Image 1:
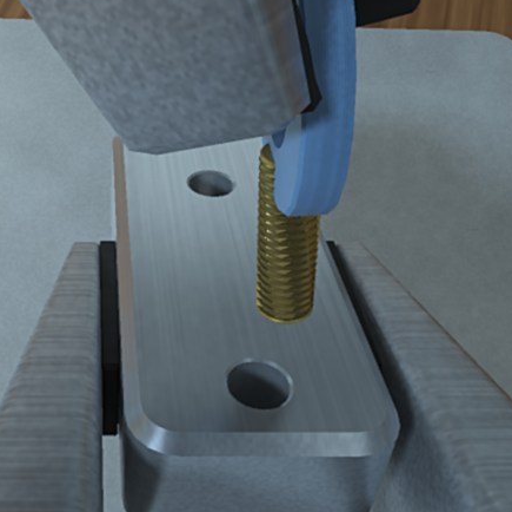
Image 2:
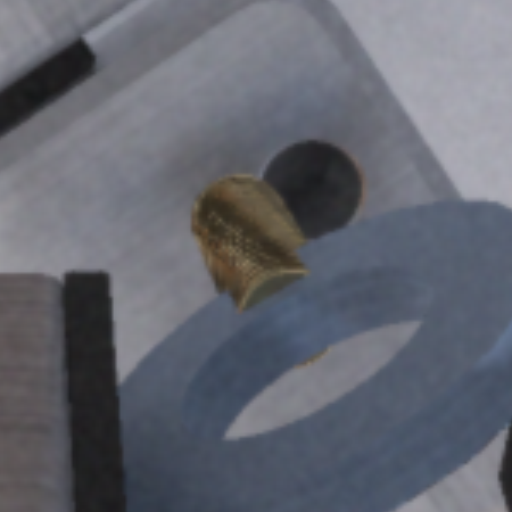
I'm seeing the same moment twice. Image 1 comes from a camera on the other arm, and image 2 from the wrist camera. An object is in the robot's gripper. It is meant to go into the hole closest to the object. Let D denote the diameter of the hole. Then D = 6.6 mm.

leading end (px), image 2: (236, 218)

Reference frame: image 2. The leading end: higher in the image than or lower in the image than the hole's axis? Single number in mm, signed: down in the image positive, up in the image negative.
0.5

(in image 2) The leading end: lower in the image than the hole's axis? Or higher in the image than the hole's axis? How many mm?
0.5 mm lower
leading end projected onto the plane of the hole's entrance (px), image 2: (225, 199)
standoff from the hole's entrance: 6.3 mm

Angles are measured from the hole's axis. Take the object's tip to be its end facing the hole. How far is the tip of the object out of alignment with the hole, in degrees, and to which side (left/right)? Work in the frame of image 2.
2 degrees, left
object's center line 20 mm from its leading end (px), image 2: (294, 328)
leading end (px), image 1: (284, 306)
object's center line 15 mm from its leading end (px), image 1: (290, 185)
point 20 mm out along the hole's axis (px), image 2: (367, 256)
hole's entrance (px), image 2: (311, 191)
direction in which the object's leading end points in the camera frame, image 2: [-0.03, -0.29, 0.96]

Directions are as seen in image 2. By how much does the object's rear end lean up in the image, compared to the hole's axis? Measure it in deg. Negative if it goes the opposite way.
-6

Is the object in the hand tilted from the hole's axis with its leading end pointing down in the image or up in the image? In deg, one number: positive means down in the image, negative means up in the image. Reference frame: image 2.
-6
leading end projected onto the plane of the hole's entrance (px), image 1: (275, 349)
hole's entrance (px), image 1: (258, 382)
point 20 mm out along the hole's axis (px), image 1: (288, 230)

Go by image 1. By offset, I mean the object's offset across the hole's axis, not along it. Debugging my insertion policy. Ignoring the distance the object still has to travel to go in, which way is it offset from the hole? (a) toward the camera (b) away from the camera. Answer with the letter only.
b

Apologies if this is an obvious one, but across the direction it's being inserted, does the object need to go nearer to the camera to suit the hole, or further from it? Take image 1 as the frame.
nearer
